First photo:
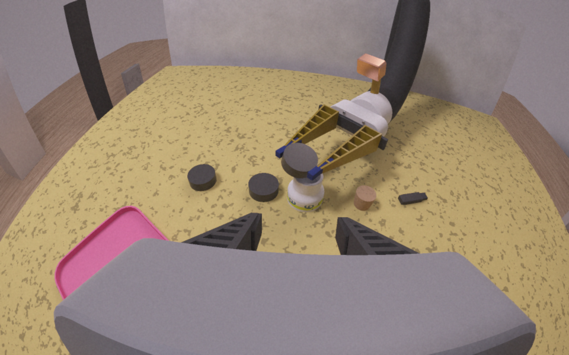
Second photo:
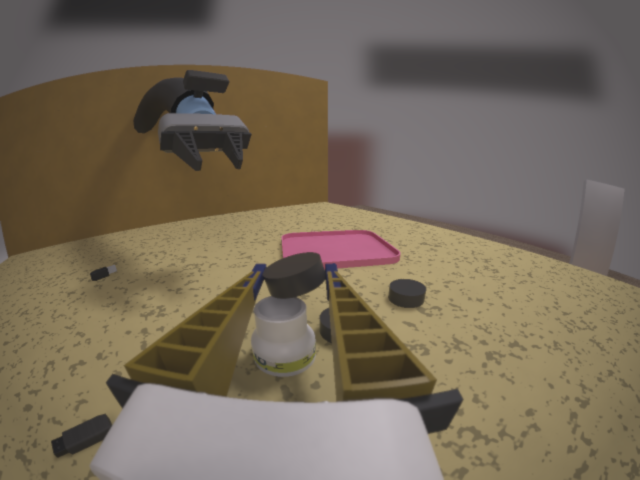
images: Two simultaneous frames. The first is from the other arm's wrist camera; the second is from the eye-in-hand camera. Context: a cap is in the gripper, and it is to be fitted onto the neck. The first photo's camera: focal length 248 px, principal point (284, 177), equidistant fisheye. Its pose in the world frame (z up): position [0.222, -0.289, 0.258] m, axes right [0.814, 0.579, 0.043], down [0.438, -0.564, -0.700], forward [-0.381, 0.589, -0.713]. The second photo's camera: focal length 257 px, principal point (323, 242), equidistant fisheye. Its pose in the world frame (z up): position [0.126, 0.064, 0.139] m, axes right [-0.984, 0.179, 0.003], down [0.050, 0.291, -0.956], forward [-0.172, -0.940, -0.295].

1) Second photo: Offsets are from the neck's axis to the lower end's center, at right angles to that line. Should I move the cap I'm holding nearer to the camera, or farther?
I should move it nearer.
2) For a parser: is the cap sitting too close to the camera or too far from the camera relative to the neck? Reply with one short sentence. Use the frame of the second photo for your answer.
It is too far from the camera.
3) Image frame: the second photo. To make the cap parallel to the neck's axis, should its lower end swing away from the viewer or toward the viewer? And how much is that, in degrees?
3° away
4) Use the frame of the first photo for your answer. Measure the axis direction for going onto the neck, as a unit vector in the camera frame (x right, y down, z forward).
[-0.04, 0.70, 0.71]
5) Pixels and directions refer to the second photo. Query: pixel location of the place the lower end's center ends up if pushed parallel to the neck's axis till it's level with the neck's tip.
(298, 301)
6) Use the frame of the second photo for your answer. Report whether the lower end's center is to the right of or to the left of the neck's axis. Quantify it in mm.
13.3 mm right
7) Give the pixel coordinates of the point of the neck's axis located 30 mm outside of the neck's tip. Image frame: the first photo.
(311, 156)
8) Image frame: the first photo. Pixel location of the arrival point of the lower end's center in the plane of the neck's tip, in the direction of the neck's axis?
(296, 172)
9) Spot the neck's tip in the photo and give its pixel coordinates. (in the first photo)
(308, 174)
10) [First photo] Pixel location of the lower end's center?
(297, 163)
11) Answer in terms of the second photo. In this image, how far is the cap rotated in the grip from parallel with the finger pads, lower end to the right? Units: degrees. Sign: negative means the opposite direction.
15
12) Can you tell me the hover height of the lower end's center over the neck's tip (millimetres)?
14.4
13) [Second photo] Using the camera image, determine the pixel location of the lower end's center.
(297, 283)
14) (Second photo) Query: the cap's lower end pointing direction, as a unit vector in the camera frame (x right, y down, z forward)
[0.26, 0.93, 0.27]
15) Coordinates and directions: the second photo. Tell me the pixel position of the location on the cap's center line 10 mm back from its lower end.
(293, 270)
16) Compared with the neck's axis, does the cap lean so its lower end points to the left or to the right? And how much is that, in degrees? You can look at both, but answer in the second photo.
15° right
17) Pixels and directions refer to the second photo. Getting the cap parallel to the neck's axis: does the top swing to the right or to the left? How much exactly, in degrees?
15° right
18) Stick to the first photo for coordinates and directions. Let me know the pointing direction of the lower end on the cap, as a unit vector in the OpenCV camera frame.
[-0.21, 0.53, 0.82]
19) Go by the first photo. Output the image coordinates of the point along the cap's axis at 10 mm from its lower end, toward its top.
(300, 159)
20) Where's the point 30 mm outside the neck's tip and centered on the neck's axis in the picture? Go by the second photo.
(276, 267)
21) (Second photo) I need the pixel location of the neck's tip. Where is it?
(279, 306)
